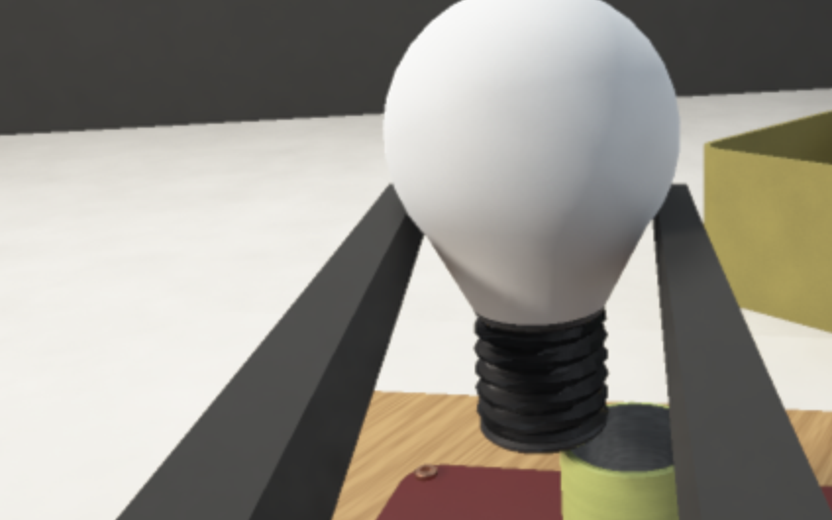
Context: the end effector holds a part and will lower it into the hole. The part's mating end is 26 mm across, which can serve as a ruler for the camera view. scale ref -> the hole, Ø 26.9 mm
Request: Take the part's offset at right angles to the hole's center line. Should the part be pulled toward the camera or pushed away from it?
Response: pushed
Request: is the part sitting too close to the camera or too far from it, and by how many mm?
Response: too close to the camera, 1.3 mm
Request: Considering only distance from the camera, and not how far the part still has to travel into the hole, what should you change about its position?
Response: Move it farther from the camera
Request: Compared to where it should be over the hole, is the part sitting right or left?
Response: left
